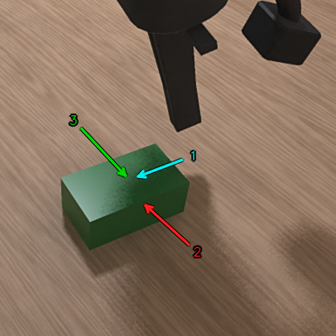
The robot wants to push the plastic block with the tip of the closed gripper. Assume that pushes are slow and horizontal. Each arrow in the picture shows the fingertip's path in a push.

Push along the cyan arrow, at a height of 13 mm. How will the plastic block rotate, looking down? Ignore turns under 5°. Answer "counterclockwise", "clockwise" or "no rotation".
counterclockwise
